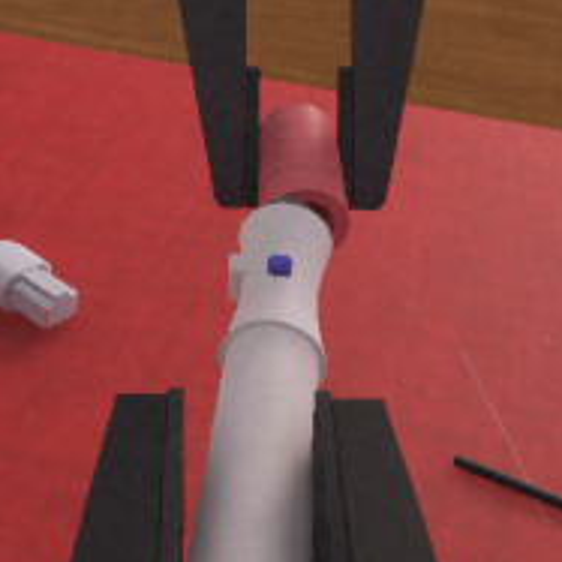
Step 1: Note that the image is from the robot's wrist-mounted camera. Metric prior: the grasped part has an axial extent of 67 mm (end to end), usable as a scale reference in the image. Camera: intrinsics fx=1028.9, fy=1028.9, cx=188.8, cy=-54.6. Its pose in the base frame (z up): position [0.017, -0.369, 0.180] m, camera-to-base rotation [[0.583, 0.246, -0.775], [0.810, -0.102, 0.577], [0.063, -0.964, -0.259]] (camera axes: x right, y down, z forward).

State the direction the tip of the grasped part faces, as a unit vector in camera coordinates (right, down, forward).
[0.16, -0.38, 0.91]
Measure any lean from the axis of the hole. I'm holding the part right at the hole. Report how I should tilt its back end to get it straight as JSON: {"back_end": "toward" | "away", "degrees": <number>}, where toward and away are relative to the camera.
{"back_end": "away", "degrees": 2}
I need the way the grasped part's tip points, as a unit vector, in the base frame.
[-0.71, 0.69, 0.14]
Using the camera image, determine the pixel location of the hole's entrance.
[306, 224]
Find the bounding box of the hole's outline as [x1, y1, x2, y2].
[277, 201, 335, 247]
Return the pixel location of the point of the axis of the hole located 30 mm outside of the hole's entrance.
[323, 381]
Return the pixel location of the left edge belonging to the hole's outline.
[277, 226]
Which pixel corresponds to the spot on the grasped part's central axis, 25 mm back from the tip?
[274, 339]
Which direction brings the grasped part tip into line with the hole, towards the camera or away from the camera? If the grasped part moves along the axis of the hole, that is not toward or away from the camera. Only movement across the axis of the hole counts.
away
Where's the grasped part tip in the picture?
[288, 217]
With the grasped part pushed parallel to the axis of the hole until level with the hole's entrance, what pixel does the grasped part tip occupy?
[287, 207]
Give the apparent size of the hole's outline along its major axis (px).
58
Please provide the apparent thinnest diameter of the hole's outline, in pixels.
46
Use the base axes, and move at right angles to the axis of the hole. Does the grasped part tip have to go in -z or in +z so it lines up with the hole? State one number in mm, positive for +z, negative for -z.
-3.0
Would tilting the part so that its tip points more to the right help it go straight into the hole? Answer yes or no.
no
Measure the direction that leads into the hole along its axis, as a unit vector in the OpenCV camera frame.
[0.03, -0.41, 0.91]
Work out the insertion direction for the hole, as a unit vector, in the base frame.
[-0.79, 0.59, 0.16]
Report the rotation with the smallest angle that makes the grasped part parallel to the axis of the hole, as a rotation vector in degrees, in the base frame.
[2, 0, 7]
